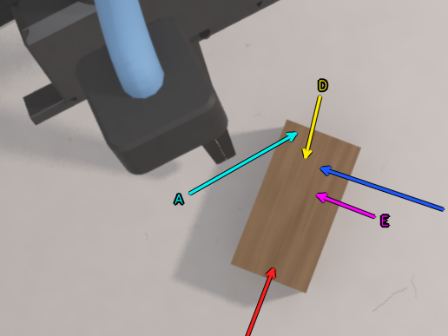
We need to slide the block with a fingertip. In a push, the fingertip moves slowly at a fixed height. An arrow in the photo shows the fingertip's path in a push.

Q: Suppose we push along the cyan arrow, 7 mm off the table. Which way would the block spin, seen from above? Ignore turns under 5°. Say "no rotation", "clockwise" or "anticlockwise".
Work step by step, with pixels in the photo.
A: The push goes from (190, 193) to (295, 133).
In the photo, it goes mostly right.
The center of mass is at (296, 206).
The push's line passes above the center of mass.
Pushing right, above the center of mass, turns it clockwise.
Answer: clockwise
